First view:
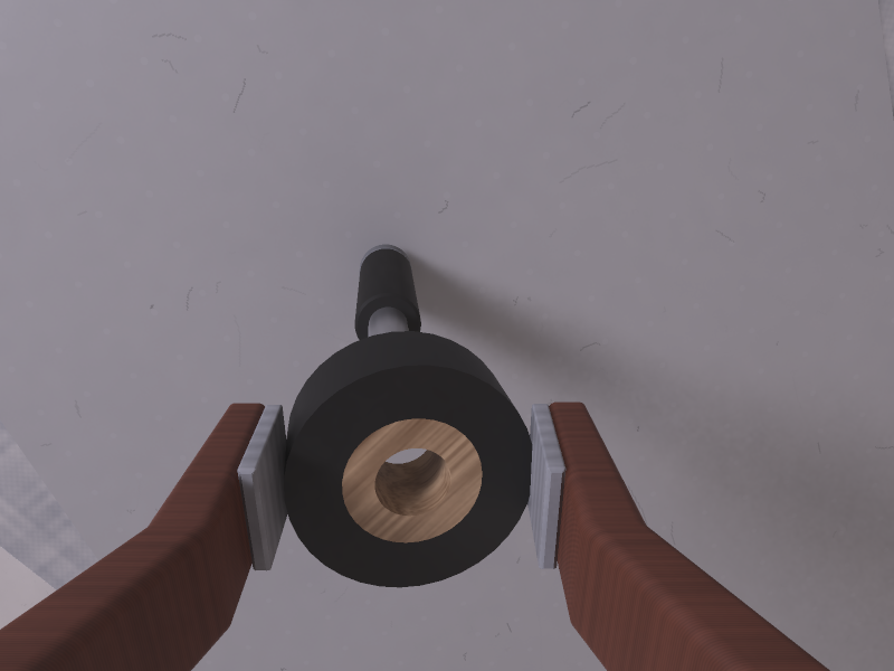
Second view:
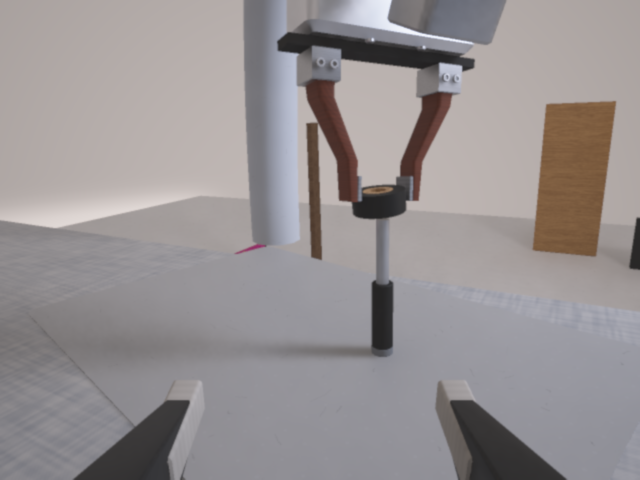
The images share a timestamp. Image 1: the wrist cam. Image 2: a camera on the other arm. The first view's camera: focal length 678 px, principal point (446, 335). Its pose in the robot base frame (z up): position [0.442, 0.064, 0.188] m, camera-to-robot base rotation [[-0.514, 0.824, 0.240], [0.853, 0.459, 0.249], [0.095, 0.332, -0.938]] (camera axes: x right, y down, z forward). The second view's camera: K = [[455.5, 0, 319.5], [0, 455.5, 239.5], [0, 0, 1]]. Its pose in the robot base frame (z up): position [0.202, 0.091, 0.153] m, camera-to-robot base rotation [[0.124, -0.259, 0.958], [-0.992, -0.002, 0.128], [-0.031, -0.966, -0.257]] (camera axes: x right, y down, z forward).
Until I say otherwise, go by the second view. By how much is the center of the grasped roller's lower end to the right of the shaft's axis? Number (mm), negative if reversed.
-2
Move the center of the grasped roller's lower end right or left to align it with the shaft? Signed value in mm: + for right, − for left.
+2
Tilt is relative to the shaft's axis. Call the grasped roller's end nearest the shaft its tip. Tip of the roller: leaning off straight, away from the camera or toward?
Away
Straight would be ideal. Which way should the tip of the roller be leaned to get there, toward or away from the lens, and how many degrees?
Toward the lens, 3°
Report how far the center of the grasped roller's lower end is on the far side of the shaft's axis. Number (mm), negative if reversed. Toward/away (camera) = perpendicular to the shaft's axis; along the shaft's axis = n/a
+1
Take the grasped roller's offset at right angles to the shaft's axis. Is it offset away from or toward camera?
Away
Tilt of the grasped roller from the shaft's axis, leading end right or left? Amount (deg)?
4° right
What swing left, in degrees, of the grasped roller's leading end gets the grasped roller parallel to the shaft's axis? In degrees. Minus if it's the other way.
+4
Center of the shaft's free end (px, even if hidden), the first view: (391, 411)
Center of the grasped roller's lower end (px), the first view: (400, 433)
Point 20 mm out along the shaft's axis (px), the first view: (394, 479)
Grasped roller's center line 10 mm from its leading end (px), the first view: (409, 467)
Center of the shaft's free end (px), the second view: (382, 219)
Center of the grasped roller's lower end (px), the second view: (379, 212)
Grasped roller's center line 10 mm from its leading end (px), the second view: (378, 196)
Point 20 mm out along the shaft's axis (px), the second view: (382, 187)
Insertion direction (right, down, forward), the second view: [0.03, 0.97, 0.26]
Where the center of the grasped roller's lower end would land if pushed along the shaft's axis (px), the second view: (379, 218)
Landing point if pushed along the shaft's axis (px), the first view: (399, 421)
